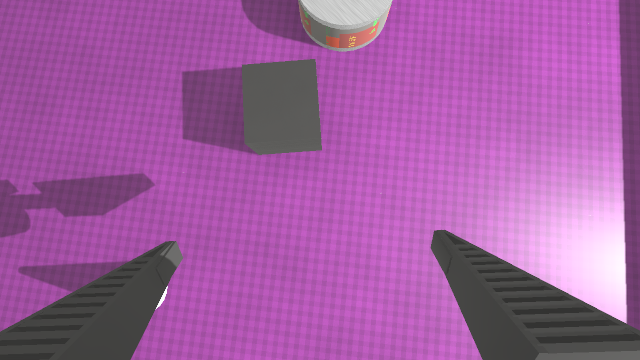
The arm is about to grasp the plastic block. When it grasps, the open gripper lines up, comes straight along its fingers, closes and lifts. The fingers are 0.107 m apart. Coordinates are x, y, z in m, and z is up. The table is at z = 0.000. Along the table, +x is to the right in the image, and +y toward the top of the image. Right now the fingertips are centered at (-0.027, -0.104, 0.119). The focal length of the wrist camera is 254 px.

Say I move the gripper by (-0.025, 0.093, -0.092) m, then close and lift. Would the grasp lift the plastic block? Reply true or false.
true

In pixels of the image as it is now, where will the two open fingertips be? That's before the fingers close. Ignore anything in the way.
(221, 116) and (349, 110)

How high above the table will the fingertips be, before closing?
0.026 m

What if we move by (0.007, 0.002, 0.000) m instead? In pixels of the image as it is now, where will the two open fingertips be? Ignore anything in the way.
(196, 244) and (448, 233)

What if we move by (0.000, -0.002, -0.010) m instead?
(192, 249) and (422, 240)
